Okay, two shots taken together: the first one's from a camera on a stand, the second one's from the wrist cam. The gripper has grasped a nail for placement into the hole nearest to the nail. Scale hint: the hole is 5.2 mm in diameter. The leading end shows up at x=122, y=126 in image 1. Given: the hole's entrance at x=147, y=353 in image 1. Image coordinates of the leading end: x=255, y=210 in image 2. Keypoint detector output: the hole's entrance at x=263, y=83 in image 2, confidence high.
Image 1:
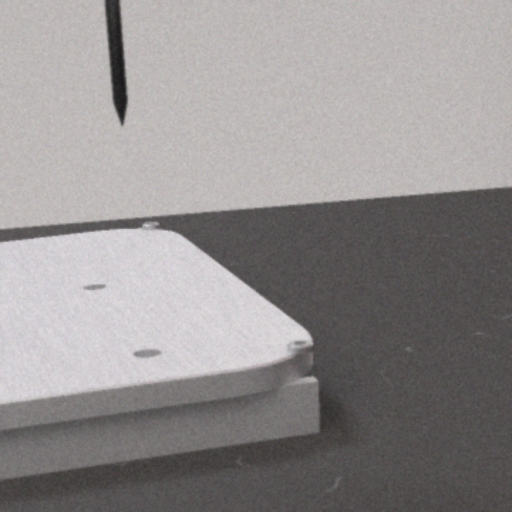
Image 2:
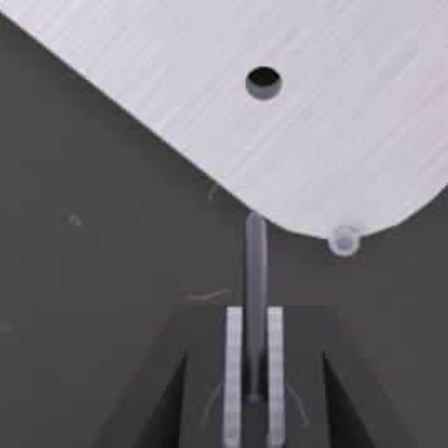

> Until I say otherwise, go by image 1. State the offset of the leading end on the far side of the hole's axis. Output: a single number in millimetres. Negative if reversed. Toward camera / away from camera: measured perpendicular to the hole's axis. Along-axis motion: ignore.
-1

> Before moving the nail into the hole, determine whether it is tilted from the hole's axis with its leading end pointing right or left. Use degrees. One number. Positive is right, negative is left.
0

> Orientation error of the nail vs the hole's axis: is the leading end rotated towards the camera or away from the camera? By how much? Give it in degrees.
0°
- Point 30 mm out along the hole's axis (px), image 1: x=133, y=181
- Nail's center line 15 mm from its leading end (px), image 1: x=114, y=28
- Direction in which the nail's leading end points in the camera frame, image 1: [0.07, 0.91, 0.40]
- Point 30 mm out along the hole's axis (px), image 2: x=264, y=179
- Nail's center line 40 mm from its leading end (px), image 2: x=254, y=416
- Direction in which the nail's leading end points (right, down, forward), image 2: [-0.02, -0.32, 0.95]
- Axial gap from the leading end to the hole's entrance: 39 mm
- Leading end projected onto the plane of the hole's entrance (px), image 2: x=255, y=79
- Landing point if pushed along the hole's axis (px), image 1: x=141, y=354

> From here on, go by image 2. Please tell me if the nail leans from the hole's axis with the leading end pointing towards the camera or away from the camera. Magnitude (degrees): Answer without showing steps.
0°
